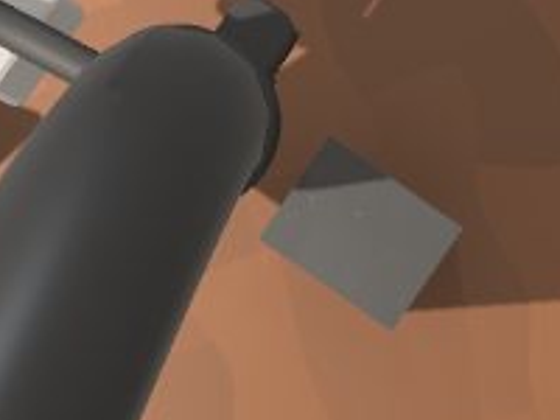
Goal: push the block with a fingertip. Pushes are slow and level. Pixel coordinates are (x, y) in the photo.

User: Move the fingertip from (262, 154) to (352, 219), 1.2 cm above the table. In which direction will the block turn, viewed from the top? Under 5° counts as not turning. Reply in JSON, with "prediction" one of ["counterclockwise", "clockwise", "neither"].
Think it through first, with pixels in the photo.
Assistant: In the photo, it goes mostly right.
The center of mass is at (360, 228).
The push's line passes through the center of mass.
Pushing right, through the center of mass, slides it with almost no turn.
Answer: {"prediction": "neither"}
